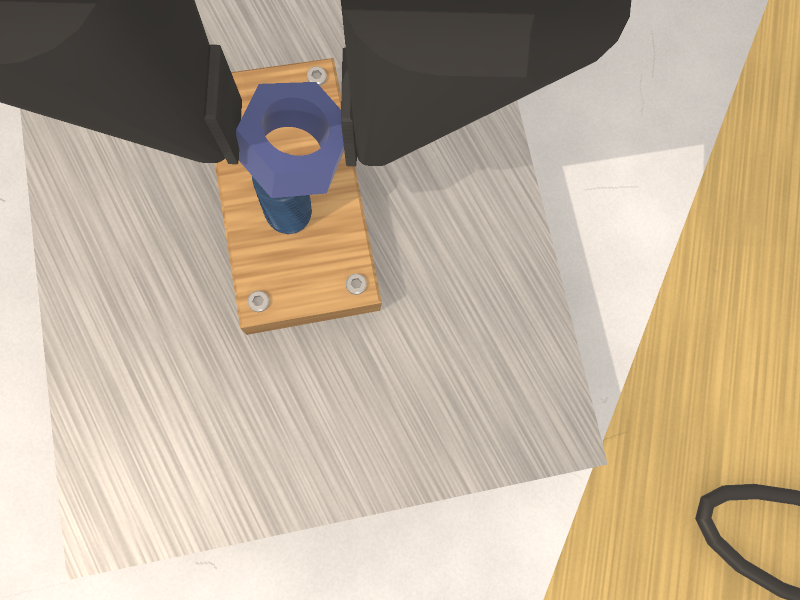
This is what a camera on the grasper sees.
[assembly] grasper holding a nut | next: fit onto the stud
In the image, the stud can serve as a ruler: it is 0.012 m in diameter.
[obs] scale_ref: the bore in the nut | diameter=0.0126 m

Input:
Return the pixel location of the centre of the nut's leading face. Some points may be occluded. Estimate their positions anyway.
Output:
[291, 153]
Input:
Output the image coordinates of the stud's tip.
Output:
[278, 176]
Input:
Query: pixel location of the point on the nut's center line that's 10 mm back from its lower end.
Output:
[295, 126]
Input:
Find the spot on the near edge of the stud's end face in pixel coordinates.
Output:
[284, 200]
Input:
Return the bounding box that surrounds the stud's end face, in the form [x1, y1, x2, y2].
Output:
[252, 151, 305, 201]
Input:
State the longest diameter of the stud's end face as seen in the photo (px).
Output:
53
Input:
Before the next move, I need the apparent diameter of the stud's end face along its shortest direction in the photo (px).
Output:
49
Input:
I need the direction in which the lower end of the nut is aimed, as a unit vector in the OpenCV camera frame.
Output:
[-0.23, 0.32, 0.92]
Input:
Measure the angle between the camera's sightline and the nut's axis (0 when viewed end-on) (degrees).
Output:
30.9
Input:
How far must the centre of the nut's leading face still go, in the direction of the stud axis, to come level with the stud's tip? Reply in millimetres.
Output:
11.1 mm
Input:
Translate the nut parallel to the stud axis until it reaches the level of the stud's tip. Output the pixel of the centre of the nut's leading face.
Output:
[295, 174]
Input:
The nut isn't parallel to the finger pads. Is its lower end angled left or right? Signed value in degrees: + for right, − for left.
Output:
-11.7
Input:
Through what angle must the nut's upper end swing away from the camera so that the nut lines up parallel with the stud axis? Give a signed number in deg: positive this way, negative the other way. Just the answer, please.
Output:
-4.6
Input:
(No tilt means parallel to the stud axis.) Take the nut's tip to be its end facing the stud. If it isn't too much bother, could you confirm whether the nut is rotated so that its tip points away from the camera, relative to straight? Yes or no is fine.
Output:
No
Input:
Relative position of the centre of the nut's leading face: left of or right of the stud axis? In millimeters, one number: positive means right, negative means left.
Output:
3.6
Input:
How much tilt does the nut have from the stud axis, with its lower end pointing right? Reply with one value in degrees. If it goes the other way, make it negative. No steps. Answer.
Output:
-11.0
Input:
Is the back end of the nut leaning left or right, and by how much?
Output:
Right, 11.0°
